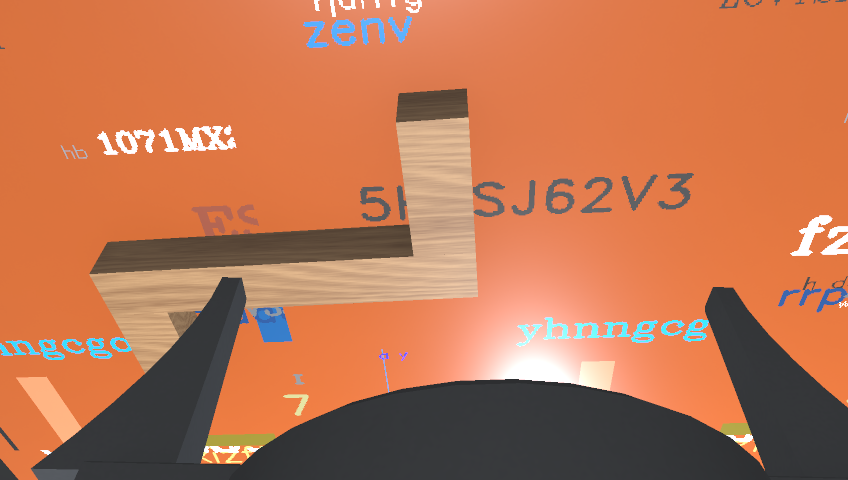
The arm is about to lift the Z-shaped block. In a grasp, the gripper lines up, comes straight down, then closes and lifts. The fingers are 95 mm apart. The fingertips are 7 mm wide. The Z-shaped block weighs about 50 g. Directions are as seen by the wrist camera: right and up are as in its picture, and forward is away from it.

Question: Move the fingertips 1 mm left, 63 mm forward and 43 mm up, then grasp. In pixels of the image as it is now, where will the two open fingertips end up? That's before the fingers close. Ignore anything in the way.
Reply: (297, 130) and (616, 136)

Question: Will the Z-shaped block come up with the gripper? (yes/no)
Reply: yes
